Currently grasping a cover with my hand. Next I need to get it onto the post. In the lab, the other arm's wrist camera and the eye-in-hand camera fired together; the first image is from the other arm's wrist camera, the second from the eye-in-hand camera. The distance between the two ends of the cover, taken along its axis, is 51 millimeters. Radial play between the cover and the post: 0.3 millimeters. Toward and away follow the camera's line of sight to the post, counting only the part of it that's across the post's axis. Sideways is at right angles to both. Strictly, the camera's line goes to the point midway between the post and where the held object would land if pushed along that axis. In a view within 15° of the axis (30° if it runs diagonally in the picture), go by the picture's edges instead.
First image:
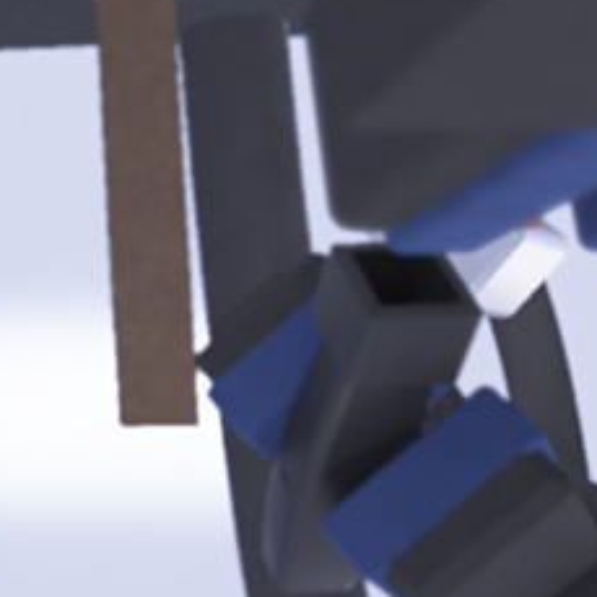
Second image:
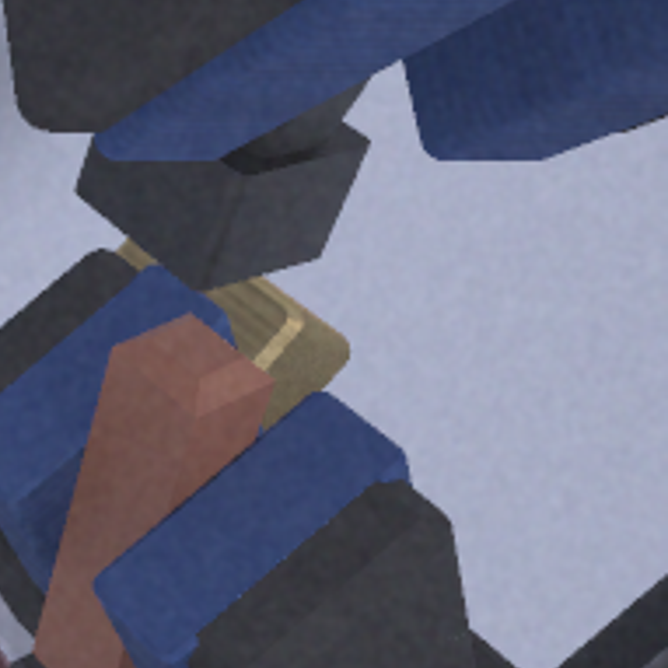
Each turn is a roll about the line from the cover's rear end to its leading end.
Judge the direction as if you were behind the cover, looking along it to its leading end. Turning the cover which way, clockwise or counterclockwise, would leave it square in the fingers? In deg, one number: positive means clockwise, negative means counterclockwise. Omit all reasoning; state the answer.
23

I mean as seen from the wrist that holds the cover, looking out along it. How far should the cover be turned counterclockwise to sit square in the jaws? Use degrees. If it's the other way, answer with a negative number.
-23

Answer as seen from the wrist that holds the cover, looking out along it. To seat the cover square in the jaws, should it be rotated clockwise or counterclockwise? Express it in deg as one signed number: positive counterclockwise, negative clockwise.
-23

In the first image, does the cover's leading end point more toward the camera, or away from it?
toward

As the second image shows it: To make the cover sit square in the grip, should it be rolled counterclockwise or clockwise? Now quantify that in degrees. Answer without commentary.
clockwise, 23°
